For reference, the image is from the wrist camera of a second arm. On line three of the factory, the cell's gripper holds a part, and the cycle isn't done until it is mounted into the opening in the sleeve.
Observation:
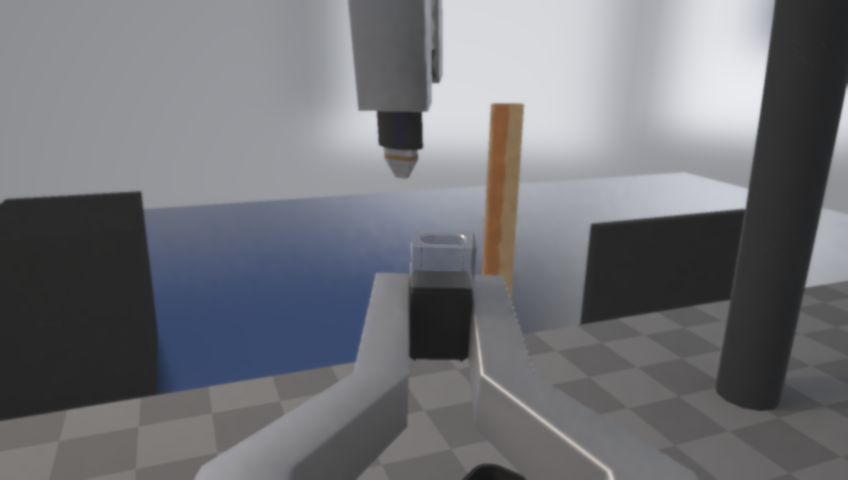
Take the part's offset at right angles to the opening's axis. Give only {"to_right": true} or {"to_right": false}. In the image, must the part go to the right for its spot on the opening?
{"to_right": true}

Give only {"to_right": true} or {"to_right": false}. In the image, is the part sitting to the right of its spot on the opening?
{"to_right": false}

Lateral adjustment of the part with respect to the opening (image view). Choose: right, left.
Right

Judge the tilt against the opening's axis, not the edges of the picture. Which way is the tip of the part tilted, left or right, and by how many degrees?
Right, 3 degrees

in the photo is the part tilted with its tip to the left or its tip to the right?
right

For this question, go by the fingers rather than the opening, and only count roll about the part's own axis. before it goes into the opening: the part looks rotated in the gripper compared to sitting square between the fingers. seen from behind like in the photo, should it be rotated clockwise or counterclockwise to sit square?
counterclockwise

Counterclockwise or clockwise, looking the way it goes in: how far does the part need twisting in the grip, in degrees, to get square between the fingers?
counterclockwise, 14 degrees

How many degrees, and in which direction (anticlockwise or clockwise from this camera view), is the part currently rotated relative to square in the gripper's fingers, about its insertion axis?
14°, clockwise

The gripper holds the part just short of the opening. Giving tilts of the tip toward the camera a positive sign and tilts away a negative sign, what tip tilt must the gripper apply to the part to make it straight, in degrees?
+2°

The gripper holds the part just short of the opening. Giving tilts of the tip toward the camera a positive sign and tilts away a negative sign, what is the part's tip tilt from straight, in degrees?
-2°

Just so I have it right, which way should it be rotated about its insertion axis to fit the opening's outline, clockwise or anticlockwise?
Anticlockwise

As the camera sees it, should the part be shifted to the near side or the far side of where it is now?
the near side

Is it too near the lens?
No
